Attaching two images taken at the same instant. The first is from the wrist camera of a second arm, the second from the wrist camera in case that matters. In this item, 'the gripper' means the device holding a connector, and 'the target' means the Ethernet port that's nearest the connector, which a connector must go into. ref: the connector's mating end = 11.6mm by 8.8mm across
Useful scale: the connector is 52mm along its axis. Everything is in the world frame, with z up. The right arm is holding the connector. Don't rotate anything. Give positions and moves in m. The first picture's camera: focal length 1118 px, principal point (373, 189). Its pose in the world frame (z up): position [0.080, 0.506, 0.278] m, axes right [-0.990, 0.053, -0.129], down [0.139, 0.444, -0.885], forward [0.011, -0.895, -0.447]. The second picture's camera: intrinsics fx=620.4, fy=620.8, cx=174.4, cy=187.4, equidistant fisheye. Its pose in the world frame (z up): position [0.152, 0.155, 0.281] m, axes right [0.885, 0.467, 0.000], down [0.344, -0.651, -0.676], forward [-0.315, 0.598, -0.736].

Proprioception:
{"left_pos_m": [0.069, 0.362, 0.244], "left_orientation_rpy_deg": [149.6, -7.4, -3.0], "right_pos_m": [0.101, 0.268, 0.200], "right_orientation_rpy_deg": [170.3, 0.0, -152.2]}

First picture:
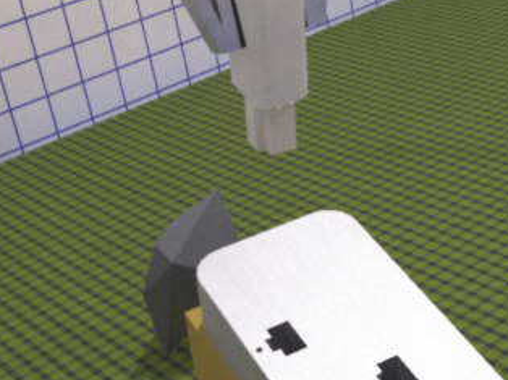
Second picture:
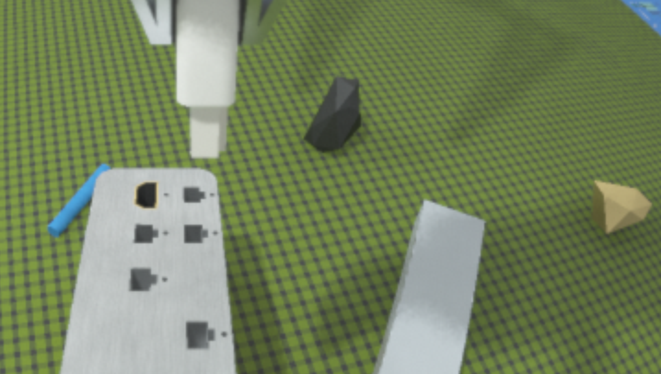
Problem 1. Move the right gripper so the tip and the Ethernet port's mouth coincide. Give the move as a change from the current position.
[0.008, -0.015, -0.067]
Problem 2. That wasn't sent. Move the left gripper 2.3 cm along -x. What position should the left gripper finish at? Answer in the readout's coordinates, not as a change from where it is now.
[0.046, 0.362, 0.244]
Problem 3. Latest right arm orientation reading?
[170.3, 0.0, -152.2]
